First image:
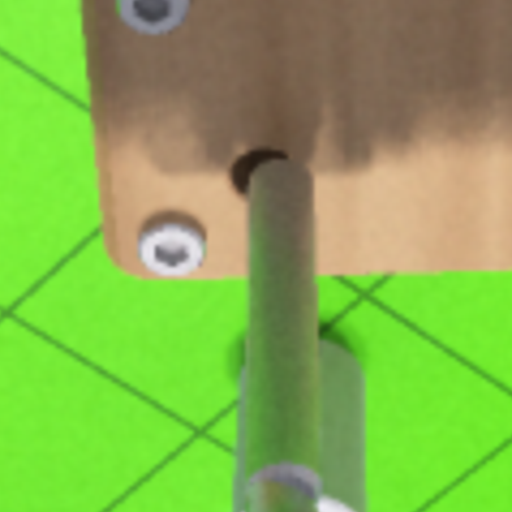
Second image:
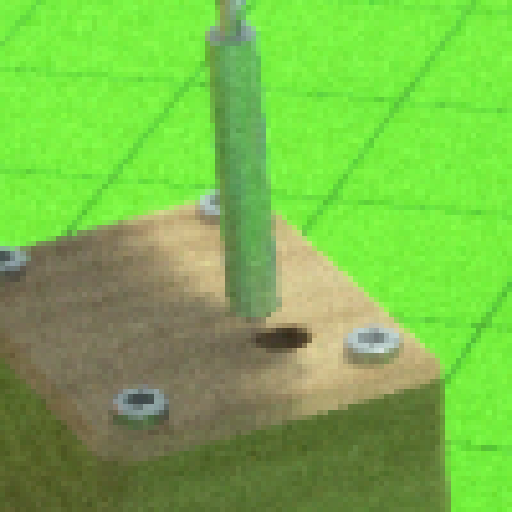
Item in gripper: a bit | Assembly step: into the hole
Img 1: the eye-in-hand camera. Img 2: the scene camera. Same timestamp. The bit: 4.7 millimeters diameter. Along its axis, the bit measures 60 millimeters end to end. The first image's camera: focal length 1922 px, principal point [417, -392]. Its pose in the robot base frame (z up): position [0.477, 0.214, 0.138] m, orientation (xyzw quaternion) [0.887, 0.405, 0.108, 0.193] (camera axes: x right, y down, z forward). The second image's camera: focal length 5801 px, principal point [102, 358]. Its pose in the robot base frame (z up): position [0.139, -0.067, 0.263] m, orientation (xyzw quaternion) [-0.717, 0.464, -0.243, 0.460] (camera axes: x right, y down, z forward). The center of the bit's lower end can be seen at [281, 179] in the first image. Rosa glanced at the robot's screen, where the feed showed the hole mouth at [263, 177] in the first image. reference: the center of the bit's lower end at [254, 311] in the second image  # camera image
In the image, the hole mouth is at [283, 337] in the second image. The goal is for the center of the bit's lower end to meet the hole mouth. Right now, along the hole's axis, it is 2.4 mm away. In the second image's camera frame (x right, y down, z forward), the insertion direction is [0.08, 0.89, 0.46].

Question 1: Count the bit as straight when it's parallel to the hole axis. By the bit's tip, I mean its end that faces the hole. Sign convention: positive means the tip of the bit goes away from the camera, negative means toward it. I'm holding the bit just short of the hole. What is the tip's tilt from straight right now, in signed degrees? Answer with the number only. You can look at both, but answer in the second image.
-1.8
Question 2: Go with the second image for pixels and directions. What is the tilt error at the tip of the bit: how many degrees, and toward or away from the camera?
1.8° toward the camera
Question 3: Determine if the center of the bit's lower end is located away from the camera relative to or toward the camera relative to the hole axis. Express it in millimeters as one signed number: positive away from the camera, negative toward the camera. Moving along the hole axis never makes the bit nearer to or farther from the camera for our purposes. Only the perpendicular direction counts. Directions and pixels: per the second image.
1
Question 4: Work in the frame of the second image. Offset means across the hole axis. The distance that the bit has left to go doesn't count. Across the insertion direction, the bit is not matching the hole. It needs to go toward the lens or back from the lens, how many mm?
Toward the lens, 1 mm.
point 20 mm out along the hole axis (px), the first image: [252, 393]
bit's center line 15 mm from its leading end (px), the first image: [282, 339]
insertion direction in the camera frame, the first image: [-0.04, -0.43, 0.90]
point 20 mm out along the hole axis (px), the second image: [268, 134]
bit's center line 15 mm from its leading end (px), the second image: [241, 157]
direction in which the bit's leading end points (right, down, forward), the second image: [0.09, 0.90, 0.43]
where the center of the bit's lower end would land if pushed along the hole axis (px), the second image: [256, 336]
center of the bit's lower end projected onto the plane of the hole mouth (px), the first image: [282, 156]
